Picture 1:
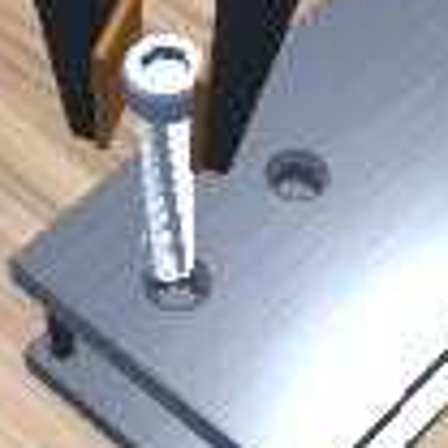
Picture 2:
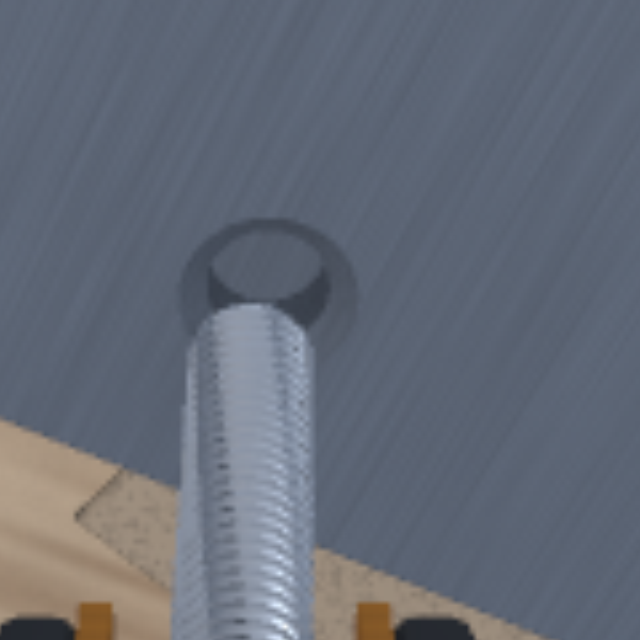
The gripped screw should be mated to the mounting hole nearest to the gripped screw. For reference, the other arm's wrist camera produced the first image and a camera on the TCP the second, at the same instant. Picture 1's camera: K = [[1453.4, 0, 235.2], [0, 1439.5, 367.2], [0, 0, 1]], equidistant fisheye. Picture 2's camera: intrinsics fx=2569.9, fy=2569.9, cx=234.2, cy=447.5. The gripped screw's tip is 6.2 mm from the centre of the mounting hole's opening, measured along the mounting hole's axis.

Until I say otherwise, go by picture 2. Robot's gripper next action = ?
Move the gripped screw 1.2 mm right and 0.6 mm towards the camera. Then slide it straight in.
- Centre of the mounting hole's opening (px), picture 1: (177, 282)
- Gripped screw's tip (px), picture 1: (169, 264)
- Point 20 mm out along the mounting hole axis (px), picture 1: (179, 216)
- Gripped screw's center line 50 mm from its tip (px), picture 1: (165, 75)
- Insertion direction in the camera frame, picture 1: [-0.05, 0.48, 0.88]
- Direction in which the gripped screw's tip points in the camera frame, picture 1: [-0.03, 0.47, 0.88]
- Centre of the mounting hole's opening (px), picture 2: (268, 299)
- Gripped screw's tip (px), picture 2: (250, 352)
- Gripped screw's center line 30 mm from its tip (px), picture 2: (242, 623)
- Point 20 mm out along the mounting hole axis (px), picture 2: (272, 453)
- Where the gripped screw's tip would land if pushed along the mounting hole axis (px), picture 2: (250, 308)
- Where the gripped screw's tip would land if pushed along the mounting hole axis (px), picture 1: (169, 283)
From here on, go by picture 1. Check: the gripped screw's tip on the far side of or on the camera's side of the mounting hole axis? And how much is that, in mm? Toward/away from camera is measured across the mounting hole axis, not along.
Camera's side, 0.3 mm
